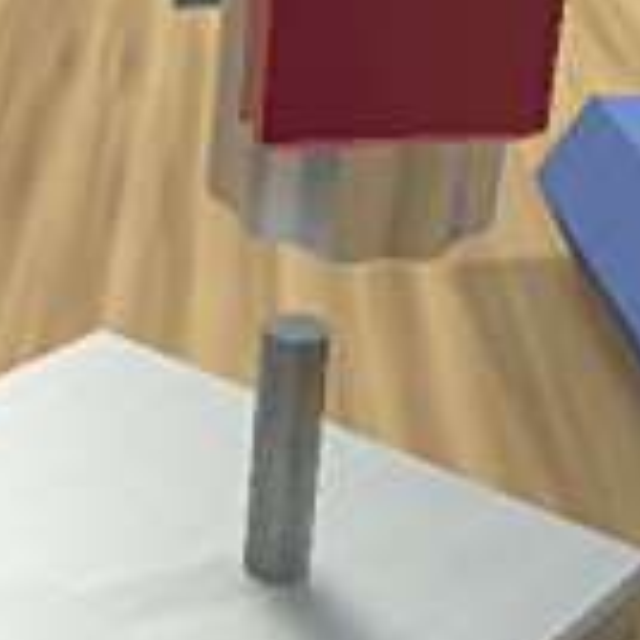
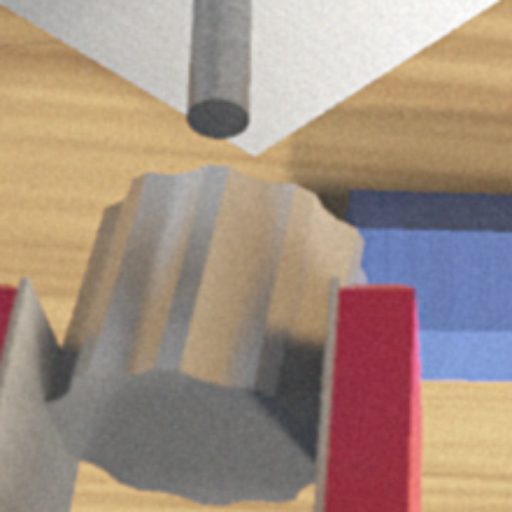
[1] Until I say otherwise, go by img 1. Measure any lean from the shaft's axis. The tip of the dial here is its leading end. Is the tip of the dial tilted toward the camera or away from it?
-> away
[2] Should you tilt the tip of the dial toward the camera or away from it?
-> toward
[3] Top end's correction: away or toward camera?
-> away
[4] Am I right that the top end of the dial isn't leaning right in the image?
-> No
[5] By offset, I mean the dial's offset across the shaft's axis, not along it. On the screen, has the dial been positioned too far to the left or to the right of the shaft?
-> It has been positioned too far to the right.
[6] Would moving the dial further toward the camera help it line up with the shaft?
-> Yes
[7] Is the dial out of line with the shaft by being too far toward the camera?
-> No
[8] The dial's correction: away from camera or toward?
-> Toward the camera.
